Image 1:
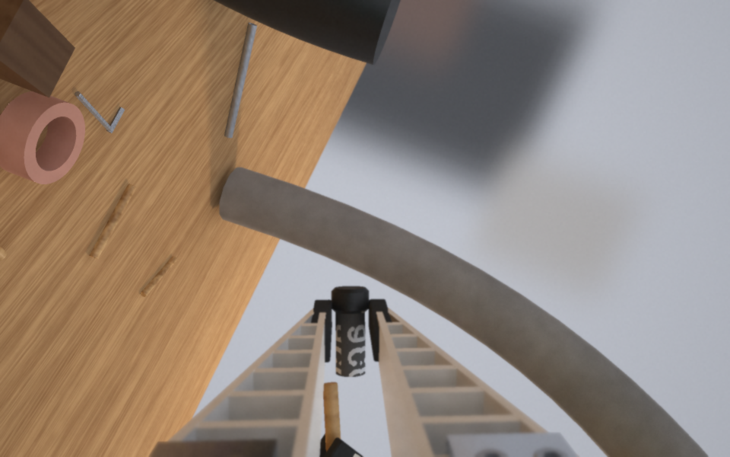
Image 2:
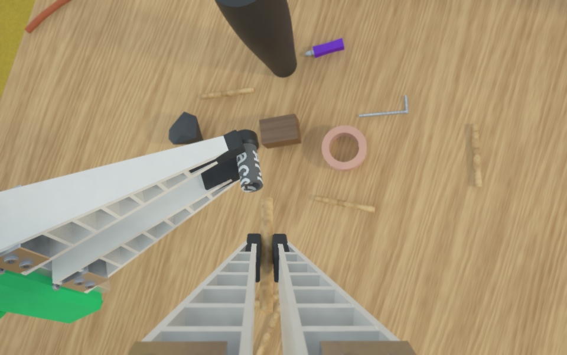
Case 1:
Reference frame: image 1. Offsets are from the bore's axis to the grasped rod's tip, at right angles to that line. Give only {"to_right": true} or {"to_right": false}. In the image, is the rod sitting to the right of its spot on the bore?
{"to_right": false}

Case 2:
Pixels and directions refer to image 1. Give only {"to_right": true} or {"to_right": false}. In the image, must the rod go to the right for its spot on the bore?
{"to_right": true}

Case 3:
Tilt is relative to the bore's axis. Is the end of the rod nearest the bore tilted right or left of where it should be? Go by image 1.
left

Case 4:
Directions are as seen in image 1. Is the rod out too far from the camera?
Yes

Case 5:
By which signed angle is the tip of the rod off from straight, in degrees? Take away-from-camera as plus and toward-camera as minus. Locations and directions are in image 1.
+9°

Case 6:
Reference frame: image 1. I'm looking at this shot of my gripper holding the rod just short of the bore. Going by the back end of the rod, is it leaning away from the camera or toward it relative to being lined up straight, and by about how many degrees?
Toward the camera, 9°
